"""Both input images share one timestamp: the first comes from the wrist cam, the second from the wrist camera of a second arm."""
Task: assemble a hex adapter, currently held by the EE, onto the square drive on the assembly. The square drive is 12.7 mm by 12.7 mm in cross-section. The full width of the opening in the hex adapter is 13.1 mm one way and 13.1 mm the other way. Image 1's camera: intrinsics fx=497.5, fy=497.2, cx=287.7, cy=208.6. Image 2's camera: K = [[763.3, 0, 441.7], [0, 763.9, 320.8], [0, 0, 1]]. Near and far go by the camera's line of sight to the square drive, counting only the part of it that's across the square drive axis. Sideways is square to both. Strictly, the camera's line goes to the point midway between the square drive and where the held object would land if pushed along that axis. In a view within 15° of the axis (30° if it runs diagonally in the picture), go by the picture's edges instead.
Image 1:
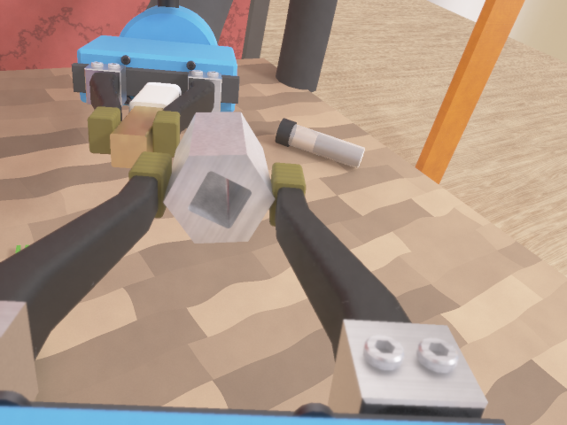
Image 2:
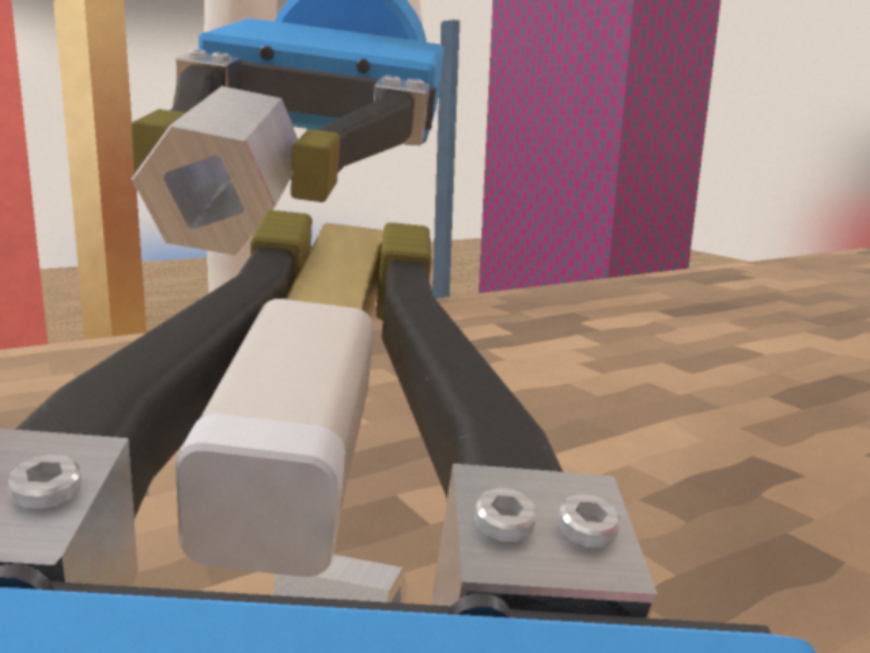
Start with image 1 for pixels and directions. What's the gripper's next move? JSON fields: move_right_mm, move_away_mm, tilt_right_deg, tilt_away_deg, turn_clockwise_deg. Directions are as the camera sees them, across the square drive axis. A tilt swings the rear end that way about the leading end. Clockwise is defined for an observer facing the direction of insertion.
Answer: {"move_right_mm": -28.3, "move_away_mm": 17.6, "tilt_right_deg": -3, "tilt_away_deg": 1, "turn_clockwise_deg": -25}
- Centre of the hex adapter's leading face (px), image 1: (219, 148)
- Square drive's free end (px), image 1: (128, 151)
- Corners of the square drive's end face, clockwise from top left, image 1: (109, 133), (146, 136), (147, 169), (111, 166)
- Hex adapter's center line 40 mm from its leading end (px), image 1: (219, 195)
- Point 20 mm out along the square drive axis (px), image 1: (115, 171)
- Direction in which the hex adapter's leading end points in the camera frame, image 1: [-0.12, -0.43, 0.89]
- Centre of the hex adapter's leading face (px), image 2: (203, 193)
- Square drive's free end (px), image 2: (352, 255)
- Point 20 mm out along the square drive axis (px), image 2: (364, 222)
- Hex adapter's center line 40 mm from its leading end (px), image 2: (244, 145)
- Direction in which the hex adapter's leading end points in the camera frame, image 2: [0.02, 0.45, -0.89]
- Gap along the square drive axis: 0.78 cm
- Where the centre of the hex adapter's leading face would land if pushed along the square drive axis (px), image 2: (191, 204)
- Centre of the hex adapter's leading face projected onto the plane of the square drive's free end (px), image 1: (221, 141)
